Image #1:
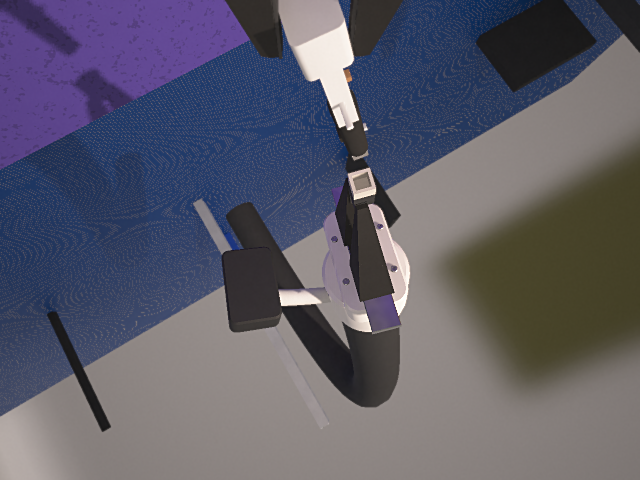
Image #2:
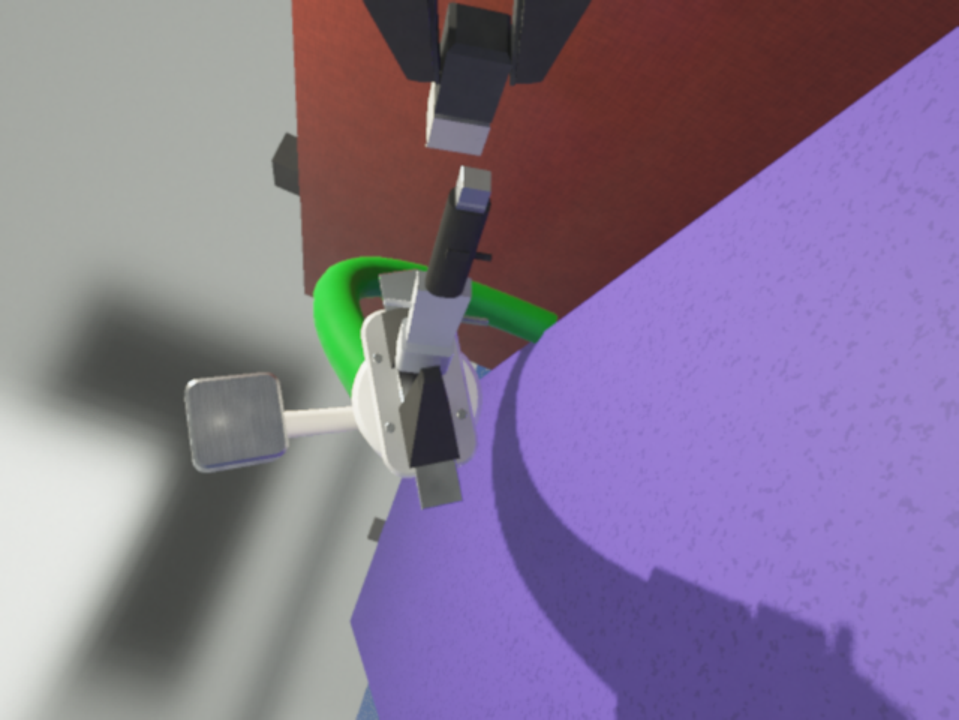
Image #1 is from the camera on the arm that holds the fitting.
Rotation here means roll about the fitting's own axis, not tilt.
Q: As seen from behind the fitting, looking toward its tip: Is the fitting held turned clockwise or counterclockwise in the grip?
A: Counterclockwise
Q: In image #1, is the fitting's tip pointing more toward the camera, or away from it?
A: Away
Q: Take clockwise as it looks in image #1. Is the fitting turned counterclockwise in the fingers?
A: Yes
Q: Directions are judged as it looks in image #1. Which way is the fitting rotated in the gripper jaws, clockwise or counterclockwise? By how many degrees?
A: Counterclockwise, 16°
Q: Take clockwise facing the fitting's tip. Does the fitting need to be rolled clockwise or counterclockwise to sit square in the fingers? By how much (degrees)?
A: Counterclockwise, 16°
